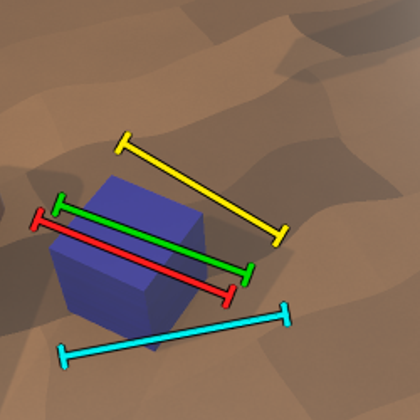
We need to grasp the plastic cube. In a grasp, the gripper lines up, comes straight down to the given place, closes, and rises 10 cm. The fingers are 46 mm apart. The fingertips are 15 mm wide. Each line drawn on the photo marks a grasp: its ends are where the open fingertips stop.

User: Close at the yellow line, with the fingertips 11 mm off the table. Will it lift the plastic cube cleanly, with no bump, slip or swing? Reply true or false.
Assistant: false
